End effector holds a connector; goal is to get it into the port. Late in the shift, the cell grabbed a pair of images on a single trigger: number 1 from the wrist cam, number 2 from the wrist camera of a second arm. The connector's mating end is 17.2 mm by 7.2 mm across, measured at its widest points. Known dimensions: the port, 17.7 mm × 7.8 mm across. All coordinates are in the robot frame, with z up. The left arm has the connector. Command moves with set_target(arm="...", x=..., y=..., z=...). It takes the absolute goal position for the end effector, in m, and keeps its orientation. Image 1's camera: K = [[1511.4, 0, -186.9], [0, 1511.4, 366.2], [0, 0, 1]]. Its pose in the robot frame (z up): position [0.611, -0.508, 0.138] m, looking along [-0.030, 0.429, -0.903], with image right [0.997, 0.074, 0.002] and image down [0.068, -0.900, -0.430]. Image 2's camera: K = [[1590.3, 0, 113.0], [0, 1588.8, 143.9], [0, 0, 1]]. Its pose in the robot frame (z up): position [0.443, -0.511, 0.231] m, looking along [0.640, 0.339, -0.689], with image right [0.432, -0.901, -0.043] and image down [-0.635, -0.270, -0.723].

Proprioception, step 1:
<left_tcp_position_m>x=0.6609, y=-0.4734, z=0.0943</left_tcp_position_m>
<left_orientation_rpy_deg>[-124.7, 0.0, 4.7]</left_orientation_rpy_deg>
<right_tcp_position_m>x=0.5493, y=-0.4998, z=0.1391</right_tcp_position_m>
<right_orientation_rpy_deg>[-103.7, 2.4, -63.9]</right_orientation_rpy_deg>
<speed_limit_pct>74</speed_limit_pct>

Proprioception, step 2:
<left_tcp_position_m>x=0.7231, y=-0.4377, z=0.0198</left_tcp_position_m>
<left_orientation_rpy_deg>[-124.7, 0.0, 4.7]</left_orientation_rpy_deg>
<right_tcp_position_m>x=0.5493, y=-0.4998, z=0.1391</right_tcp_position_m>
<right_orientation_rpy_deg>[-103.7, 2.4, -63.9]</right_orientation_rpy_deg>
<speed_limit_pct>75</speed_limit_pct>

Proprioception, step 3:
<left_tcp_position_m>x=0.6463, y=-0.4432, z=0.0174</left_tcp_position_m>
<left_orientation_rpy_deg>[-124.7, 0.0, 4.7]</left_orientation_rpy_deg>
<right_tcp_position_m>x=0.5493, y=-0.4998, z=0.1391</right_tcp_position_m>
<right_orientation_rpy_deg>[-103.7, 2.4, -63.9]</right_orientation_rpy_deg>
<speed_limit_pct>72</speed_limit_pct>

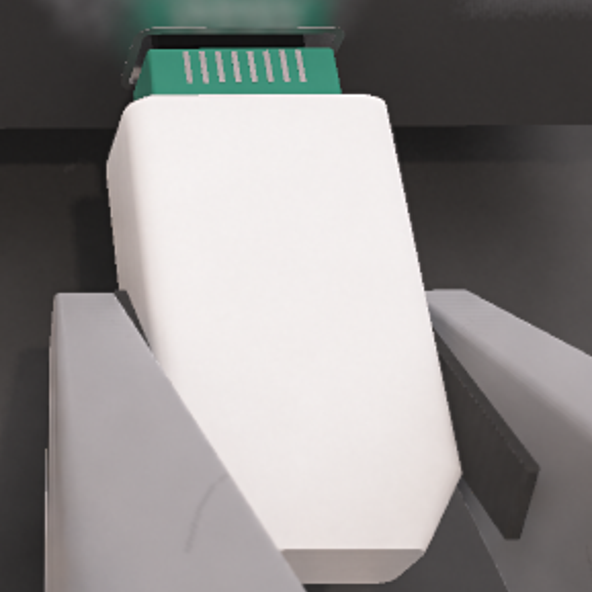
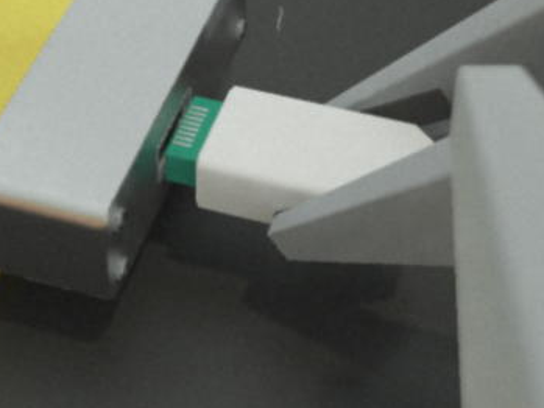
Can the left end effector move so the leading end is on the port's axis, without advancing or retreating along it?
set_target(arm="left", x=0.6463, y=-0.4432, z=0.0177)
